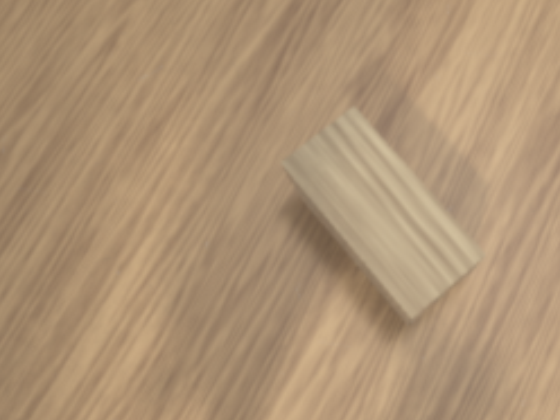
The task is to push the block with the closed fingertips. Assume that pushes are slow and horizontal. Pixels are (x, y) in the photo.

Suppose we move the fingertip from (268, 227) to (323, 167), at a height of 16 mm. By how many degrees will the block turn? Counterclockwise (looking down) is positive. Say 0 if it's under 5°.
-32
